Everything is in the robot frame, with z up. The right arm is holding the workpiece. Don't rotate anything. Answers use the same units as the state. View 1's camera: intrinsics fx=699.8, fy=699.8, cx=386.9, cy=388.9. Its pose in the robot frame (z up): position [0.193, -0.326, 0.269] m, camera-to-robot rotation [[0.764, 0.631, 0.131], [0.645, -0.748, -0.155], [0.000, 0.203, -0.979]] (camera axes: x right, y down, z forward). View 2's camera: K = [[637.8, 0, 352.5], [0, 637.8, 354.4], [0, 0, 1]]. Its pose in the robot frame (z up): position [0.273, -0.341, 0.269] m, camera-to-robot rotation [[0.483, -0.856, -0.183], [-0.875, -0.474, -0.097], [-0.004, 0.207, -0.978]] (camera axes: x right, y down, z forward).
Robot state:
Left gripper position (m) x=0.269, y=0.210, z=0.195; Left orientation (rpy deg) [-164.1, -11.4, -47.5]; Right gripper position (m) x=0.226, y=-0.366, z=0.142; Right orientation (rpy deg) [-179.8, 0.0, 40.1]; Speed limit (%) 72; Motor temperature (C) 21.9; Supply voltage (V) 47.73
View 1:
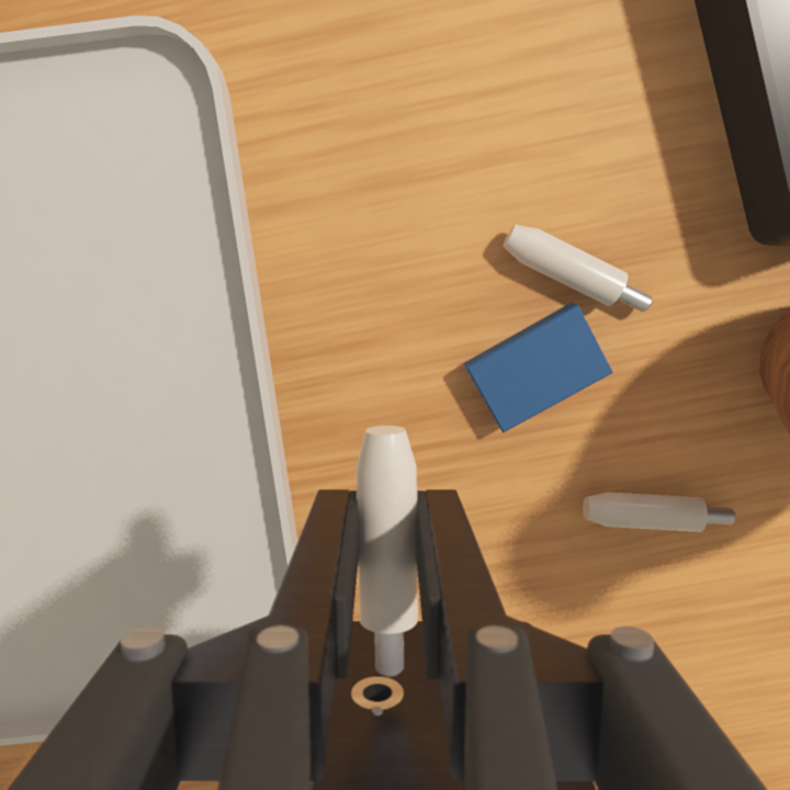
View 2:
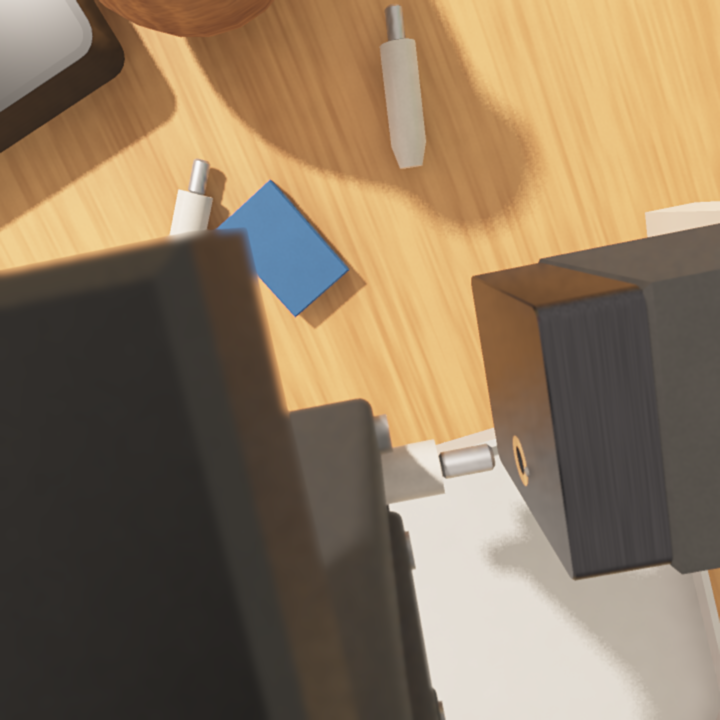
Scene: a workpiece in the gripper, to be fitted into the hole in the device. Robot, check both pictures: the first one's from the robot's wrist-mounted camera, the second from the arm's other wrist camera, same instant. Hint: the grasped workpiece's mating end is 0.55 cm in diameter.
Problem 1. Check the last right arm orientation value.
[-179.8, 0.0, 40.1]
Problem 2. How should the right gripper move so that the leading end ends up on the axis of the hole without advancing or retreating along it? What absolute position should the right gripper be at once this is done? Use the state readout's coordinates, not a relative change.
x=0.224, y=-0.368, z=0.141
